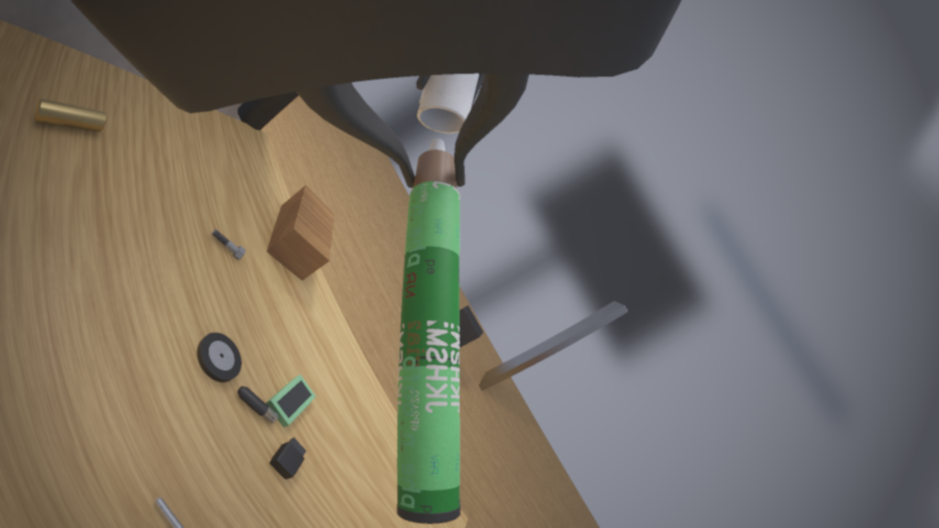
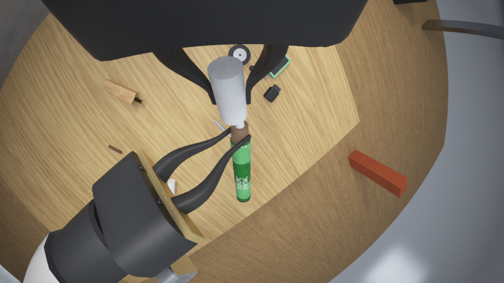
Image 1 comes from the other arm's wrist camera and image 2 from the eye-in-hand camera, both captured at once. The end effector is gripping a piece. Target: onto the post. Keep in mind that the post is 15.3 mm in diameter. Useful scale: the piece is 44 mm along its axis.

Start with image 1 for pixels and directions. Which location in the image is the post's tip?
(437, 142)
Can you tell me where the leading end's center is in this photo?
(441, 120)
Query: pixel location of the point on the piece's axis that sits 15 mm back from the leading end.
(450, 90)
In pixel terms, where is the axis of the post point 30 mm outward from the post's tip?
(440, 93)
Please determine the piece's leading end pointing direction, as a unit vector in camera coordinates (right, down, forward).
[-0.19, 0.97, -0.17]
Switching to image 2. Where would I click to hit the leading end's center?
(233, 114)
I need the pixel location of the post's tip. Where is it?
(239, 115)
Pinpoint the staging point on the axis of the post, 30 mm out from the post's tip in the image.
(237, 79)
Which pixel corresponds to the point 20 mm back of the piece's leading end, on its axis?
(230, 95)
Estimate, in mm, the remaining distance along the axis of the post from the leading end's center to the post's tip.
5 mm
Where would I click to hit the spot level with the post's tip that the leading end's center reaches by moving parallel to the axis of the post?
(234, 120)
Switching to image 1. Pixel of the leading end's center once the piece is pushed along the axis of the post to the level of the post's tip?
(441, 130)
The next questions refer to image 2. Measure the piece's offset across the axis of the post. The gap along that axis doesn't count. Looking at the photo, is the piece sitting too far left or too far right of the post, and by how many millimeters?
Too far left, 4 mm
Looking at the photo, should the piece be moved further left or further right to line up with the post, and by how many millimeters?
Further right, 4 mm
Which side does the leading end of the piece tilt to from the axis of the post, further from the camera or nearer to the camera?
Further
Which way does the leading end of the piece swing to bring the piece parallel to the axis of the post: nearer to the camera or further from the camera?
Nearer
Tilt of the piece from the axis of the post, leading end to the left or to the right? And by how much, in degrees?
4° right
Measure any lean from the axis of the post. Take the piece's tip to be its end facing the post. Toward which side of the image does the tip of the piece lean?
Right
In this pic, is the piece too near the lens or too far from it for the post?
Too near
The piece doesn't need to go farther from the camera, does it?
Yes, it does.
